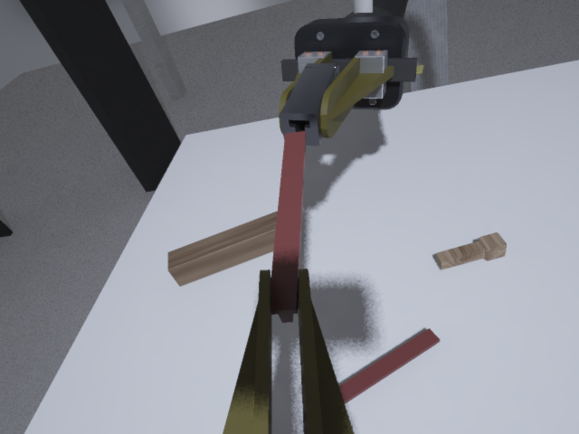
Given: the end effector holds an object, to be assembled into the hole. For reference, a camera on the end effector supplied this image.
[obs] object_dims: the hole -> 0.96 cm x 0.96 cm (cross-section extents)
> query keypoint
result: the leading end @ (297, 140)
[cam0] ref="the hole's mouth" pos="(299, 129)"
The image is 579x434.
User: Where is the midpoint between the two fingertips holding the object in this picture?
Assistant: (284, 276)

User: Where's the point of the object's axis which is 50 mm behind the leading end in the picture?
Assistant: (290, 234)

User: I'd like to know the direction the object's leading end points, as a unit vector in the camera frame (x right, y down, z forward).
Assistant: [0.06, -0.78, 0.62]

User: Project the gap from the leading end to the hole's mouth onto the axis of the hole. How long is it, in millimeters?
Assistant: 10 mm

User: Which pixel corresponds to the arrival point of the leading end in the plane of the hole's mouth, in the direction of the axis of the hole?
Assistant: (303, 126)

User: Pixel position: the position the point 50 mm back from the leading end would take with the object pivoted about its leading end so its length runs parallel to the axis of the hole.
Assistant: (257, 225)

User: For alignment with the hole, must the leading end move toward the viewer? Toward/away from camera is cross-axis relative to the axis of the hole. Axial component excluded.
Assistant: No

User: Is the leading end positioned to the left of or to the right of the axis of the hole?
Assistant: Right

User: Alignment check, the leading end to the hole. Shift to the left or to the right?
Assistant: Left
